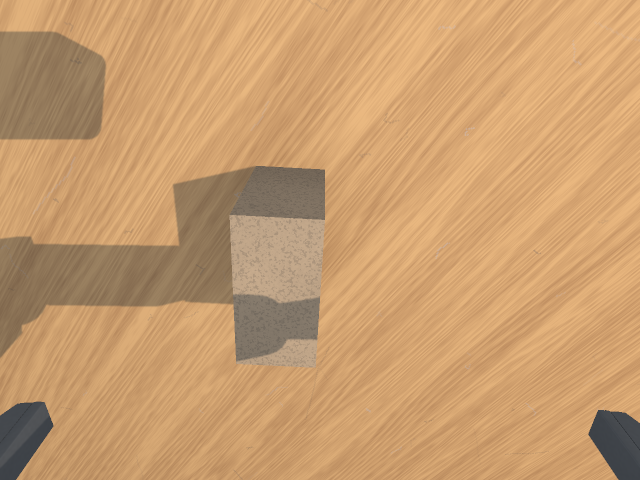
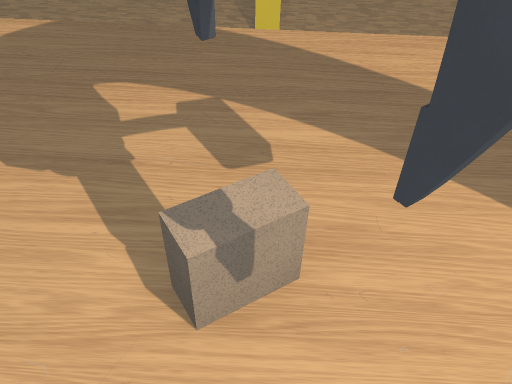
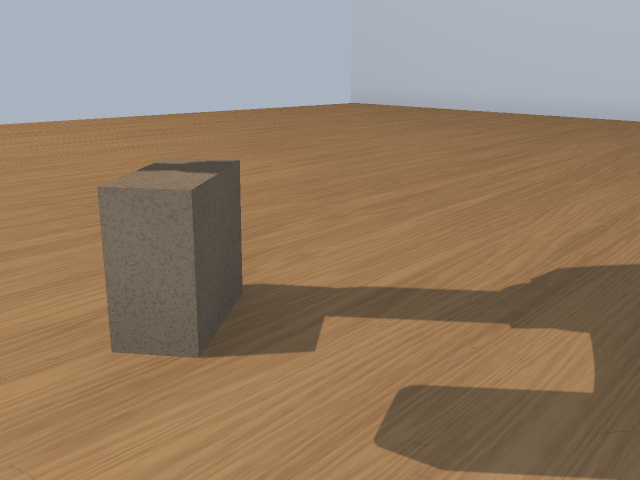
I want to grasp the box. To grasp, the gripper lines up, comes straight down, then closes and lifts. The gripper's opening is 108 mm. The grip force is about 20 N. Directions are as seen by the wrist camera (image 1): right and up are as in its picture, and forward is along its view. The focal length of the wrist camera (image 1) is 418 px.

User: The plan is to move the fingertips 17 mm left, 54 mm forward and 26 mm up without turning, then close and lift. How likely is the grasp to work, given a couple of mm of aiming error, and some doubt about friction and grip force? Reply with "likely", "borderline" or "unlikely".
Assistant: borderline

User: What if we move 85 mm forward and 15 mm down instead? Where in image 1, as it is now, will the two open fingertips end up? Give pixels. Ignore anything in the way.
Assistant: (186, 363) and (454, 367)

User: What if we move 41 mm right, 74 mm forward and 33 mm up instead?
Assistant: (286, 245) and (572, 249)
